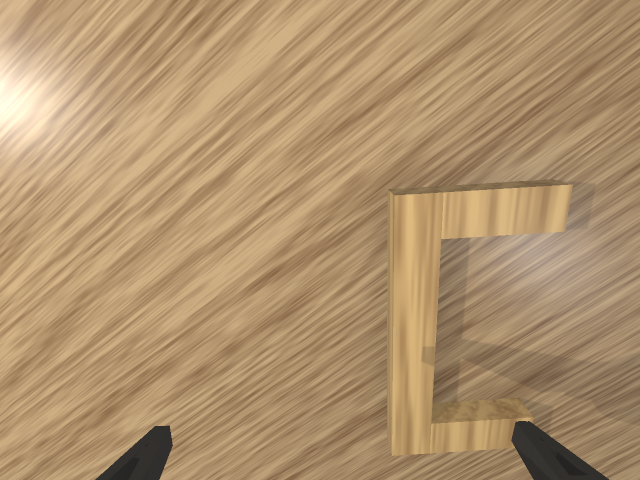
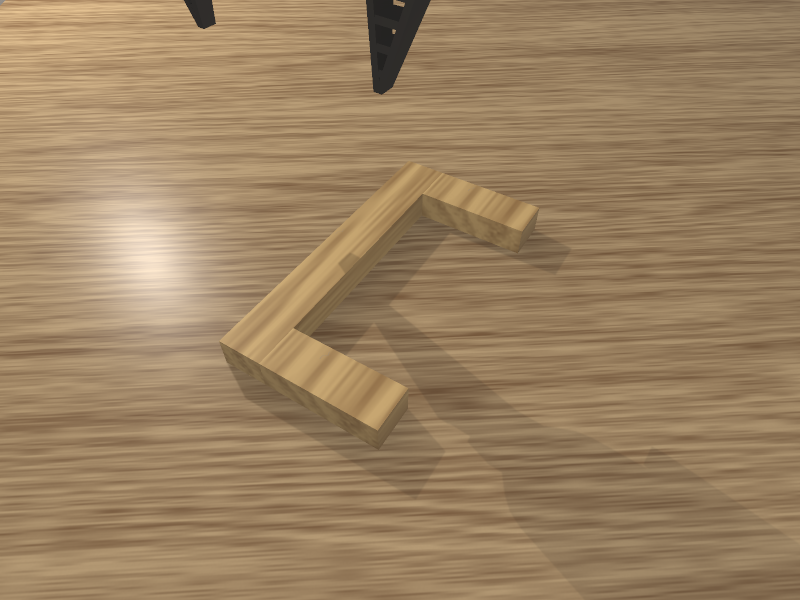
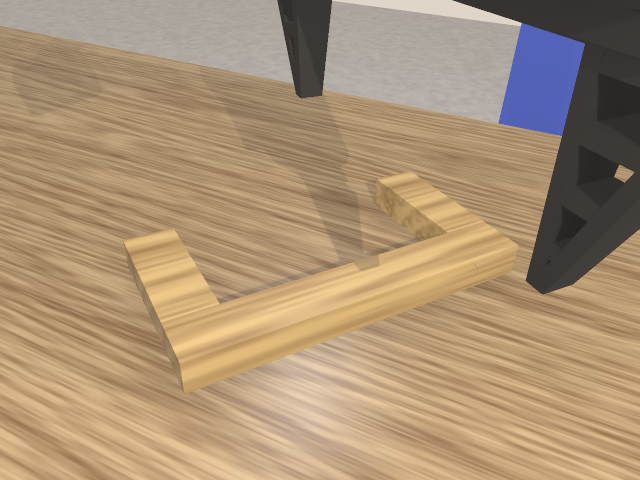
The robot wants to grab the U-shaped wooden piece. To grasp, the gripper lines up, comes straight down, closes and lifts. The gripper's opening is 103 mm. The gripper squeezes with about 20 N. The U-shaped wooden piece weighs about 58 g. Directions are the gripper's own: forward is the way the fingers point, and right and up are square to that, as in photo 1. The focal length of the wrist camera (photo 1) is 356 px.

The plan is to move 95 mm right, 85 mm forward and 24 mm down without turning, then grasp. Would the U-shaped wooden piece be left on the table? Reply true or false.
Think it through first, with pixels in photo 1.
Open fingertips: (408, 337) and (591, 336)
Their height above the table: 8 mm
Way in: a finger hits the U-shaped wooden piece at (412, 339).
Answer: true

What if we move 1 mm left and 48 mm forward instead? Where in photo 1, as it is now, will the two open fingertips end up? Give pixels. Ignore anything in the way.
(210, 341) and (451, 339)
